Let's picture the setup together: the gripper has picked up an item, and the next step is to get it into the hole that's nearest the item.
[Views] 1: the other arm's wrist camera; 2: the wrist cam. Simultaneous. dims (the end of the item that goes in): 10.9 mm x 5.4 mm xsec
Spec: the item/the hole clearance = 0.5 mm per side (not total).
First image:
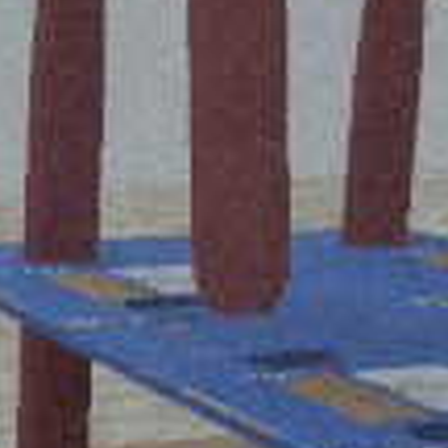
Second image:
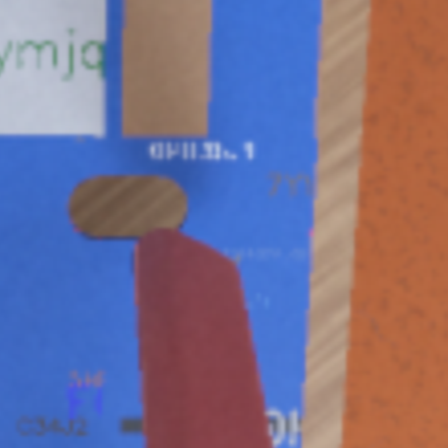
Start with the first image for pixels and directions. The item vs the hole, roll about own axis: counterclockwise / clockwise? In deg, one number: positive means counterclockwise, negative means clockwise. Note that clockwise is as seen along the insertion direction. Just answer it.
-26

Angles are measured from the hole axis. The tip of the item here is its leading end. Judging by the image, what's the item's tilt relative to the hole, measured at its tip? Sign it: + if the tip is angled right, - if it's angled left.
5°

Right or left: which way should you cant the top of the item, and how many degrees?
Right, 5 degrees

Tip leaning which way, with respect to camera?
Toward the camera.

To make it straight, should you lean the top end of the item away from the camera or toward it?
toward
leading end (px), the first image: (242, 312)
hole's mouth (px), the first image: (295, 359)
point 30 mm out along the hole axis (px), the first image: (316, 87)
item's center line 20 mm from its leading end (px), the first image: (239, 130)
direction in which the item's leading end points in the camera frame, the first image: [0.03, 0.99, 0.15]
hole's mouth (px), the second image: (127, 208)
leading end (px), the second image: (184, 251)
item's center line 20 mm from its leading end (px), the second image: (195, 339)
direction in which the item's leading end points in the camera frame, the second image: [0.00, -0.55, 0.83]
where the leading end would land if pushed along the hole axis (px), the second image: (182, 240)
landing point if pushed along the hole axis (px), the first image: (239, 356)

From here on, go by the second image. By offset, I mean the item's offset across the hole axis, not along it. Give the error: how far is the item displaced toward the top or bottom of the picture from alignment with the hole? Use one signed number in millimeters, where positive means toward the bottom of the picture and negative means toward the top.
+3.1 mm
